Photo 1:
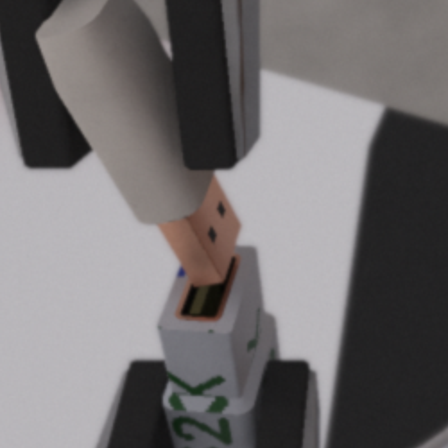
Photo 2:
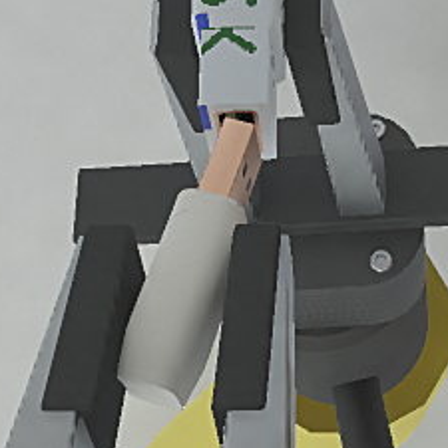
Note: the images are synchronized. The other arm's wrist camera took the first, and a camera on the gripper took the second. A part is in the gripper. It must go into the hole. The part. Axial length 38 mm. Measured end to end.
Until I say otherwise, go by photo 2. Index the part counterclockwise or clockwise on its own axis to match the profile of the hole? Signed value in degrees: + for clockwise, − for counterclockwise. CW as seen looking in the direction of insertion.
0
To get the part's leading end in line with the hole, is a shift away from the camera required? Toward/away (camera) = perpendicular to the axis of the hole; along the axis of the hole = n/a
yes
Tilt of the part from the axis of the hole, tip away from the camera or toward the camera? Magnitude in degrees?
toward, 2°
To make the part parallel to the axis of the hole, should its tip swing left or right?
left
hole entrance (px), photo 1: x=209, y=285
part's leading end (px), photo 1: x=219, y=256
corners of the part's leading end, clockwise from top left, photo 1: x=214, y=231, x=243, y=225, x=224, y=283, x=194, y=288
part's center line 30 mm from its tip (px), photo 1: x=113, y=69
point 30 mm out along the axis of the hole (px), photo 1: x=175, y=95
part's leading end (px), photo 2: x=244, y=139
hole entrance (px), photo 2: x=239, y=133
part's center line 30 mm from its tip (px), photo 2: x=172, y=334
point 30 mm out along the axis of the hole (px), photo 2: x=235, y=328
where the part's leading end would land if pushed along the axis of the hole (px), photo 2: x=244, y=123
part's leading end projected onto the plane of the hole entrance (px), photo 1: x=221, y=270
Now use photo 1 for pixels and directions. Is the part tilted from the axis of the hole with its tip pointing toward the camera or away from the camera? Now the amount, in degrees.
toward, 6°
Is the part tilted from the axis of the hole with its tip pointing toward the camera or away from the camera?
toward
